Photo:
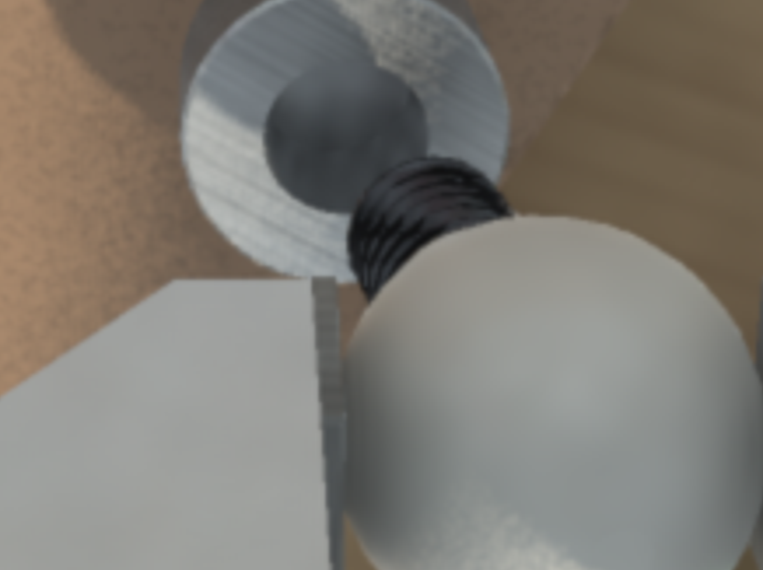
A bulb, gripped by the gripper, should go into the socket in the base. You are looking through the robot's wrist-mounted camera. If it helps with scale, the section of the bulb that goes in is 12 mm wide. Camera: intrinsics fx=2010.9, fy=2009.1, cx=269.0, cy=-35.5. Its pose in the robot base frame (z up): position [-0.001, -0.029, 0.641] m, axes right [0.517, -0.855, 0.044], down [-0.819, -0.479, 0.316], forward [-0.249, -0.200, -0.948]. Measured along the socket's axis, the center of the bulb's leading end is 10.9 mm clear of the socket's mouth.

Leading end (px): [425, 231]
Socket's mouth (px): [346, 138]
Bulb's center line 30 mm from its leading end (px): [565, 464]
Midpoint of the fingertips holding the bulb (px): [542, 400]
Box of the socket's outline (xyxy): [263, 61, 429, 213]
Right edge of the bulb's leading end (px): [503, 207]
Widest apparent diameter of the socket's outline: 167 px
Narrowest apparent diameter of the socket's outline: 152 px
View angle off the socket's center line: 24°
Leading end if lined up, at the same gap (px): [359, 201]
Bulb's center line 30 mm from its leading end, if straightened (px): [489, 470]
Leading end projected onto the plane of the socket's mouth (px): [408, 166]
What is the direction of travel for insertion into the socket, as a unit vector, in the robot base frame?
[0.00, 0.00, -1.00]
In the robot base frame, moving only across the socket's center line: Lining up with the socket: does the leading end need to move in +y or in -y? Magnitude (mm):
+y, 5 mm
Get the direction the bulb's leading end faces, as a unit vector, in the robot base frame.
[-0.07, 0.12, -0.99]
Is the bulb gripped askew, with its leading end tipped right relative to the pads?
No
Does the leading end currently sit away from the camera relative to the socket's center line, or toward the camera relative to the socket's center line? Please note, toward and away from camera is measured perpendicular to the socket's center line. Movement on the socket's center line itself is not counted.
Away
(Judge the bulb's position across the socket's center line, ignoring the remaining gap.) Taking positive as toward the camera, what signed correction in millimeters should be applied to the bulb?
+3 mm
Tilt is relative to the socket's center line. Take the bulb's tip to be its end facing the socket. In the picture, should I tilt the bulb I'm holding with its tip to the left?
No
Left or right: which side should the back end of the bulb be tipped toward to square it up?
Left
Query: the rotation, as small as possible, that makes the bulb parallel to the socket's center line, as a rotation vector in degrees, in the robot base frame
[-7, -4, 0]
